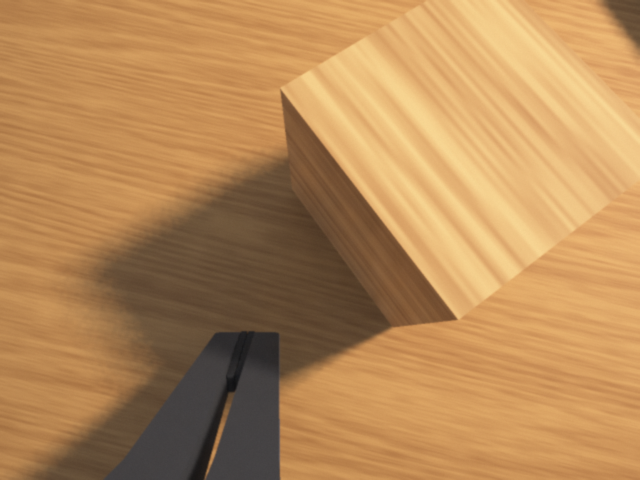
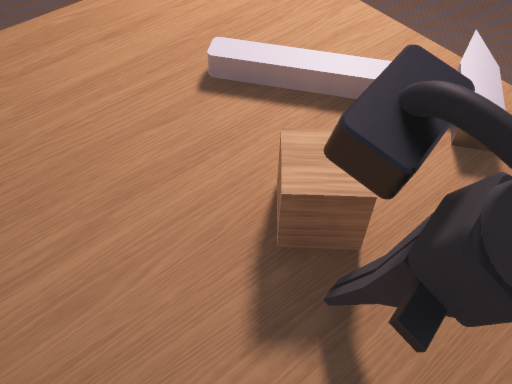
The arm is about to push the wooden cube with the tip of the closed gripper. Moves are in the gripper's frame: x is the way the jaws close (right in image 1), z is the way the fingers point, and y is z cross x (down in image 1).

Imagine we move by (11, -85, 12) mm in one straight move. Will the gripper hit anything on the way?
Yes

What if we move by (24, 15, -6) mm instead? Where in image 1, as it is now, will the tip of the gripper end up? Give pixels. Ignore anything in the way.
(333, 397)
